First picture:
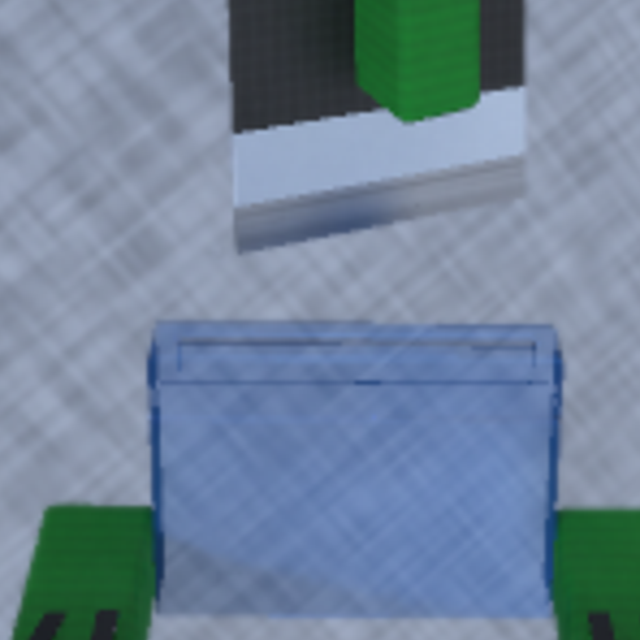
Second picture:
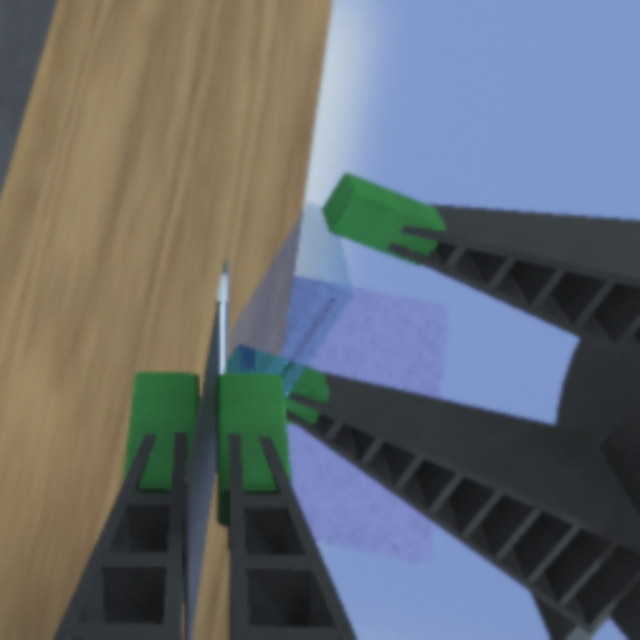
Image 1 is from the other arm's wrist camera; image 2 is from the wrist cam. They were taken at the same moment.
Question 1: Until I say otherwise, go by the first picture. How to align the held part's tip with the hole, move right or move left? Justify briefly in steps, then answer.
Leading end at [385, 223], hole at [355, 338]
Gap along the axis ≈ 2.9 mm
Pushed straight in, it lands at [385, 255]
Its miss has a component of 28.5 px right
Scale that way ≈ 12.57 px/mm
Offset = 28.5 / 12.57 = 2.3 mm
Answer: Left

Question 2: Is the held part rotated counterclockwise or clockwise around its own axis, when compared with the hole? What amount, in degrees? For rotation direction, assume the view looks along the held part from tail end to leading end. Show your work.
Across its leading end, its midline runs from [241, 252] to [518, 197]
Matched to the hole, that would run from [231, 225] to [540, 221]
So it's rolled about 26° counterclockwise
Answer: 26 deg counterclockwise

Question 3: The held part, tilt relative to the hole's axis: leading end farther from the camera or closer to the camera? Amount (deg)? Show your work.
If it were straight, the held part would be seen about 61° from end-on
It's seen about 68° from end-on
Its tail end leans 68 - 61 = 7° farther from the camera, so its leading end points closer to the camera
Answer: 7 deg closer

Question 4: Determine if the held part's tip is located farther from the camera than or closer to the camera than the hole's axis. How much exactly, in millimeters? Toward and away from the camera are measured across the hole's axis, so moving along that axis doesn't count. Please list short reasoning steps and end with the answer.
The first picture: leading end at [385, 223], hole at [355, 338]
The second picture: leading end at [225, 335], hole at [290, 364]
Let g be the gap along the axis, d the offset away from the first picture's camera, and s the offset to the right in the first picture
s ≈ 2.3 mm
In the first picture it looks 9.2 mm out along the axis: 0.84 g + 0.54 d - 0.01 s = 9.2
In the second picture it looks -9.2 mm across the axis (right is positive): -0.83 d + 0.55 s = -9.2
Solving: g = 2.9 mm, d = 12.6 mm
Answer: 12.6 mm farther

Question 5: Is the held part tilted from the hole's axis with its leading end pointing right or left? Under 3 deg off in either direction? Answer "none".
none

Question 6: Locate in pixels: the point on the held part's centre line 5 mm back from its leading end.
[385, 166]

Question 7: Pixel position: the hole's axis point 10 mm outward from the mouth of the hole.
[357, 220]

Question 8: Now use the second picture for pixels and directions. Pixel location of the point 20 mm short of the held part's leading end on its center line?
[209, 434]

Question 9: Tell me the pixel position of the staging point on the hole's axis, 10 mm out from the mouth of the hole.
[295, 412]

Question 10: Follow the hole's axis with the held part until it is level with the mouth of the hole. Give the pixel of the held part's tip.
[225, 322]

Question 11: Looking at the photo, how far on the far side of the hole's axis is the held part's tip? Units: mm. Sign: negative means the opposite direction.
-8.3

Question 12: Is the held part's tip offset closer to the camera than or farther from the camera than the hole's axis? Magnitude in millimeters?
8.3 mm closer
